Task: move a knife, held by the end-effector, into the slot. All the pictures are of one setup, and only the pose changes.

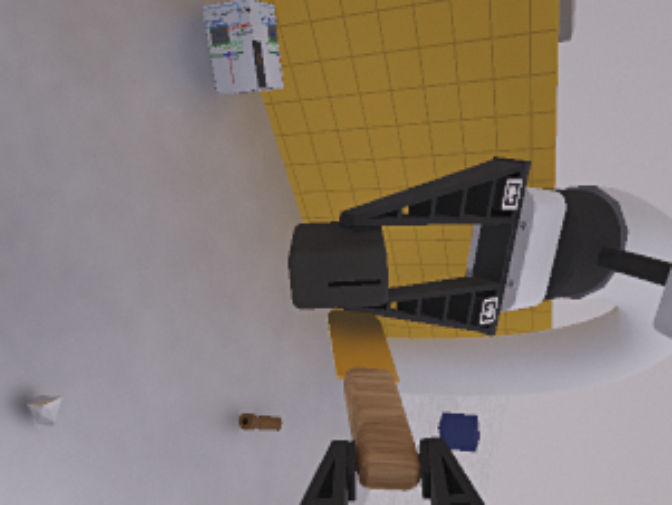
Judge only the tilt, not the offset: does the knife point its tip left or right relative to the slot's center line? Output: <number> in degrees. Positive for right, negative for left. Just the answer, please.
-4
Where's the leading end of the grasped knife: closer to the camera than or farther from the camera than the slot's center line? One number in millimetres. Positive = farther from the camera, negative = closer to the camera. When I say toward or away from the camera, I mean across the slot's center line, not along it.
5.1
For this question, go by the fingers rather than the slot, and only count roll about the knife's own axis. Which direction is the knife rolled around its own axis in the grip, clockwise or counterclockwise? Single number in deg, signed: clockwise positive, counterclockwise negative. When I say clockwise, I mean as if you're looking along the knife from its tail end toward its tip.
12

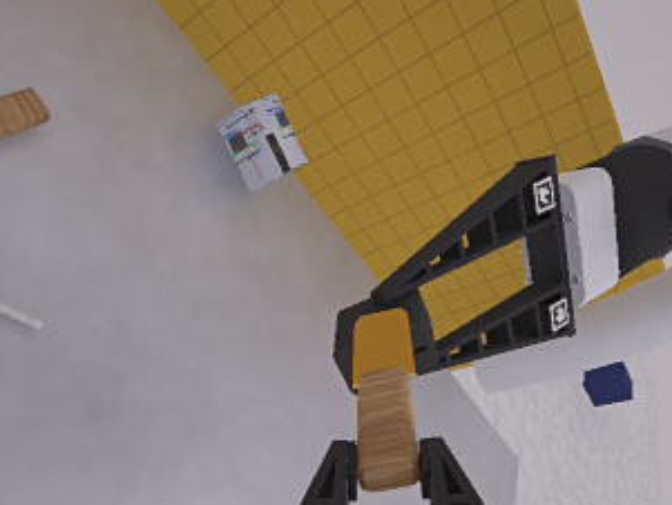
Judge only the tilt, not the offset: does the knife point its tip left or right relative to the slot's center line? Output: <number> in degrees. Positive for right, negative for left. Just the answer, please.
0
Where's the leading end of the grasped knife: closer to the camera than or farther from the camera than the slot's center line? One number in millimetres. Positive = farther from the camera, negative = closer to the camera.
-23.1
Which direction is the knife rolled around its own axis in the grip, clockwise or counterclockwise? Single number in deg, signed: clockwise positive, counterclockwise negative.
-11

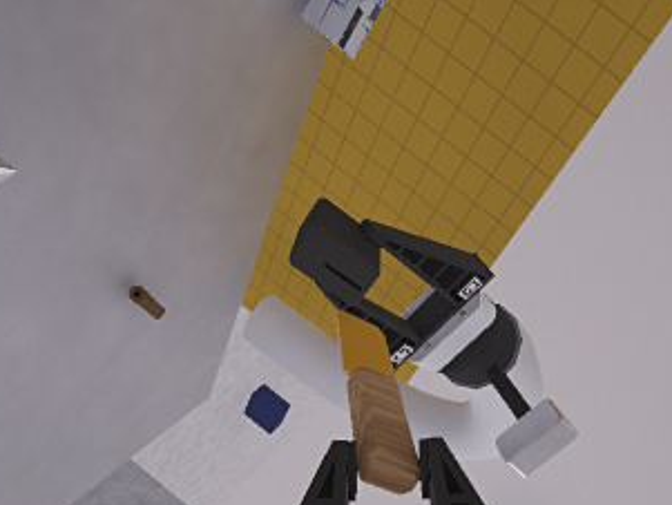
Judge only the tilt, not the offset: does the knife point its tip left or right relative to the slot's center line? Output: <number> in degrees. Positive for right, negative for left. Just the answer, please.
-6
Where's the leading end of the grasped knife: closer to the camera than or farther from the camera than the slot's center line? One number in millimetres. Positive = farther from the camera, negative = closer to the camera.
-9.8
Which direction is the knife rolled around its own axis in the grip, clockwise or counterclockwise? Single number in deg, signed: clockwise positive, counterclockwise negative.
30

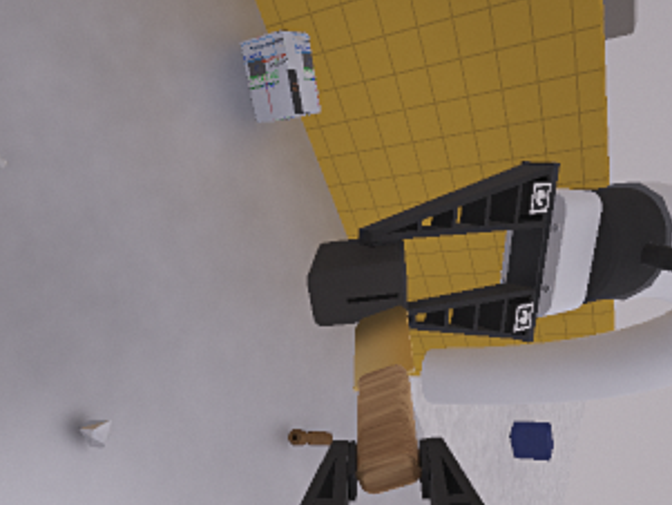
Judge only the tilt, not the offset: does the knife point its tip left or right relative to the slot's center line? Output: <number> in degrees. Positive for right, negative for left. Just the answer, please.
-3
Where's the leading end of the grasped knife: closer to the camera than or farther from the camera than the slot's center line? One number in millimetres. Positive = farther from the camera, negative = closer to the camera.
-0.5
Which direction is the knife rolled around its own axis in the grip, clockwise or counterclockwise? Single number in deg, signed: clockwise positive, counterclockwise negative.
-18
